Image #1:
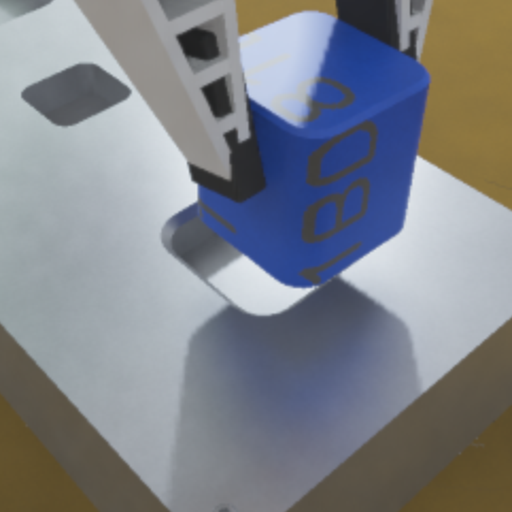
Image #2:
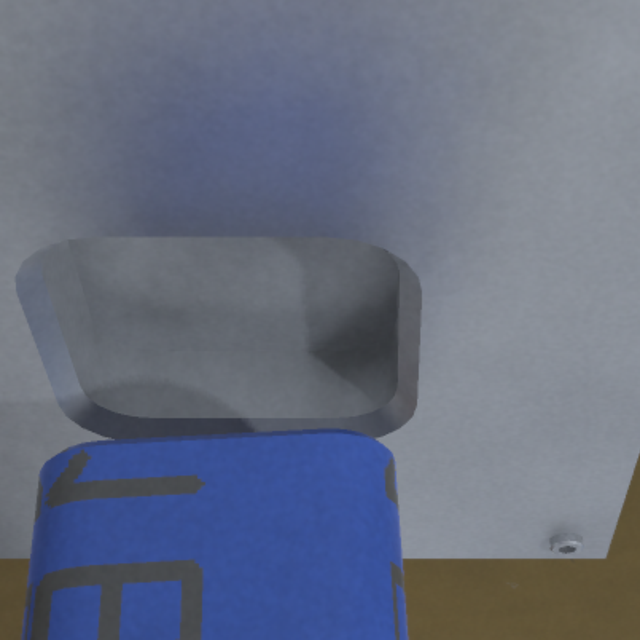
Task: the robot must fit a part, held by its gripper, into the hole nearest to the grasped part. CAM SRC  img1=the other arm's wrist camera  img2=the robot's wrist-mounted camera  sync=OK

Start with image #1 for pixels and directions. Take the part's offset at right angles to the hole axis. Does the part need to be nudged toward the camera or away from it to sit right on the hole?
Away from it

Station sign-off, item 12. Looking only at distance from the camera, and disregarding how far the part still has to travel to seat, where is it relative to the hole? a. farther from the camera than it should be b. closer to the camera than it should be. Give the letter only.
b

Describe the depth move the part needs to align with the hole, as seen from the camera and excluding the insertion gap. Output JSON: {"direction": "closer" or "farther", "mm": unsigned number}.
{"direction": "farther", "mm": 7.4}

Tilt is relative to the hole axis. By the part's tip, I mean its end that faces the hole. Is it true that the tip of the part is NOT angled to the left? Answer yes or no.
no

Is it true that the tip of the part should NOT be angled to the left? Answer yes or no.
yes

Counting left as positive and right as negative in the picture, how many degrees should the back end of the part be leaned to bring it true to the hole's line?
3°

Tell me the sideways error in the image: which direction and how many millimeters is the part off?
Right, 6.8 mm

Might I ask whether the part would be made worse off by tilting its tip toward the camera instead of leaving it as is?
Yes

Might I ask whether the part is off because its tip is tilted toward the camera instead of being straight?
Yes
